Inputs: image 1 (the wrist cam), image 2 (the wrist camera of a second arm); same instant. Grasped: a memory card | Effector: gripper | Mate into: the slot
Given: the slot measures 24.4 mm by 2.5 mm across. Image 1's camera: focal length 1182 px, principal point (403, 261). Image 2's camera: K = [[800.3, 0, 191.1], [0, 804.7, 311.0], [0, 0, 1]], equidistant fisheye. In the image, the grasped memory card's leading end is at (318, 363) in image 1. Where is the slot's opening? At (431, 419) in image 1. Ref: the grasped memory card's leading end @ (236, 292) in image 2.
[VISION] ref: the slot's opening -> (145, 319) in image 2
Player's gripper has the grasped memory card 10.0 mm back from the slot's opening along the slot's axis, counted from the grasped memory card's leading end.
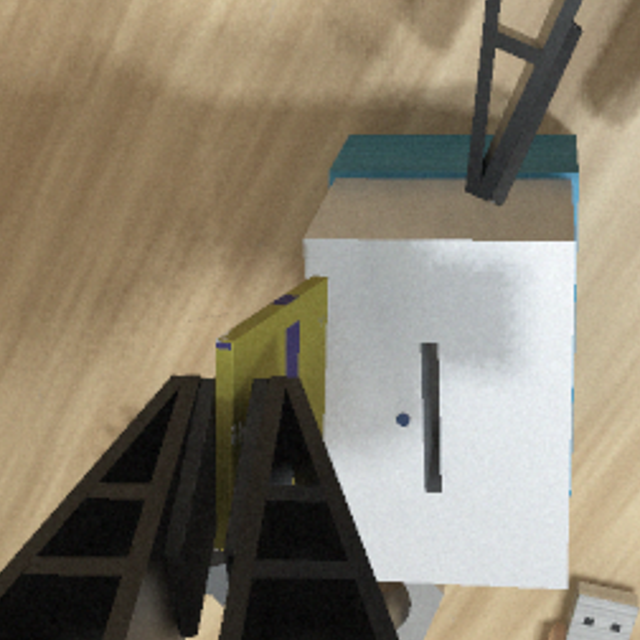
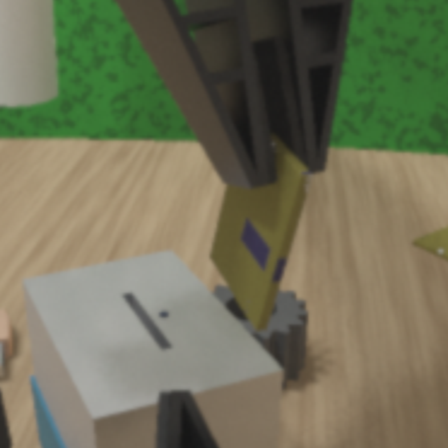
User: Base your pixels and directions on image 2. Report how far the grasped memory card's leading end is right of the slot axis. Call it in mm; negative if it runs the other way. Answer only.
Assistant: 18

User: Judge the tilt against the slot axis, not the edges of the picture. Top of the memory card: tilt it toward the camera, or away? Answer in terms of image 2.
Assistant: Away

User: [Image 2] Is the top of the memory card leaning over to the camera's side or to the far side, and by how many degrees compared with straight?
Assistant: To the camera's side, 6 degrees.

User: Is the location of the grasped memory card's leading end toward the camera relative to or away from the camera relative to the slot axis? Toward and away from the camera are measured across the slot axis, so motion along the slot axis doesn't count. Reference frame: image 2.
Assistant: Toward

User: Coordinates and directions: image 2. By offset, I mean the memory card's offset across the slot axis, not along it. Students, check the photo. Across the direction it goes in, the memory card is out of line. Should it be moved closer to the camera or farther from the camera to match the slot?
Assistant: Farther

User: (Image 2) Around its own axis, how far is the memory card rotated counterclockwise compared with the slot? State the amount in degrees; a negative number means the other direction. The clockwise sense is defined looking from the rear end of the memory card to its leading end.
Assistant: -2

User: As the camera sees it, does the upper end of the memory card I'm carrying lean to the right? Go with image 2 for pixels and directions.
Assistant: Yes

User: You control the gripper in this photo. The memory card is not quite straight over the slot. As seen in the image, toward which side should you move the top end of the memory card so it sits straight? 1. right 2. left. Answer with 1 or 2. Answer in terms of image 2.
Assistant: 2

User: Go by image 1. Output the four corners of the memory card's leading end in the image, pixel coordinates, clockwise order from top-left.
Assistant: (313, 275), (328, 276), (323, 449), (309, 447)

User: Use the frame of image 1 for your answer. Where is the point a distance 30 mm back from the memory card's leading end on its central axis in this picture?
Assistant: (230, 441)

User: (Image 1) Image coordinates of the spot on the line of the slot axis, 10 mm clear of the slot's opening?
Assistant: (424, 456)

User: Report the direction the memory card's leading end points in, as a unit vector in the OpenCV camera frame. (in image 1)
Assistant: [0.25, -0.20, 0.95]

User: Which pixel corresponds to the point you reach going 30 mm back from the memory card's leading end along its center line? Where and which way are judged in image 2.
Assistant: (273, 151)

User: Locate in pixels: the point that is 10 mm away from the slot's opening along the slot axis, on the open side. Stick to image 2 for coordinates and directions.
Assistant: (143, 276)

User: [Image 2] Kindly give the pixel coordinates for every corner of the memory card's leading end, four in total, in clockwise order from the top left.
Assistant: (208, 257), (218, 257), (266, 331), (256, 332)

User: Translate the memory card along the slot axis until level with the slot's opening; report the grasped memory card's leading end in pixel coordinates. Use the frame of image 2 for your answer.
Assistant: (235, 337)

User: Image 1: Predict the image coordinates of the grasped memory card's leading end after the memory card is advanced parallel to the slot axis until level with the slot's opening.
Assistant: (331, 331)

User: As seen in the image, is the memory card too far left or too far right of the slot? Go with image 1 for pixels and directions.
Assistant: Too far left

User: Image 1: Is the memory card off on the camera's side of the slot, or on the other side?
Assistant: the camera's side

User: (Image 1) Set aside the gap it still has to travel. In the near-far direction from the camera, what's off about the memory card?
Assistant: It's too near the camera.
